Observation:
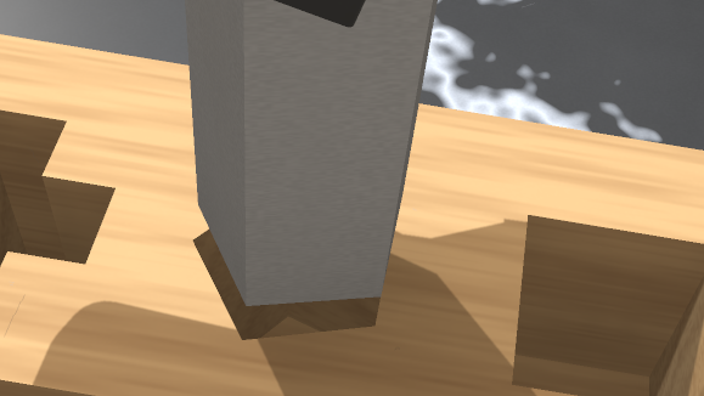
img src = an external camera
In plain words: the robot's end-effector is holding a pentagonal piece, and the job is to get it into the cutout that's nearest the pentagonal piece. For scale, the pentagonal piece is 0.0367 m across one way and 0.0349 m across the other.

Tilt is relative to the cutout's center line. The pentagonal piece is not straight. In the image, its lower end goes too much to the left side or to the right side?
left
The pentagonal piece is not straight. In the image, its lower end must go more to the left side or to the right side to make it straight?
right
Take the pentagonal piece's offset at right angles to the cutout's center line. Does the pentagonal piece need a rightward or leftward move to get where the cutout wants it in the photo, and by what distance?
Leftward, 1 mm
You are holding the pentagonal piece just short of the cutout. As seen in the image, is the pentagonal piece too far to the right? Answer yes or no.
Yes
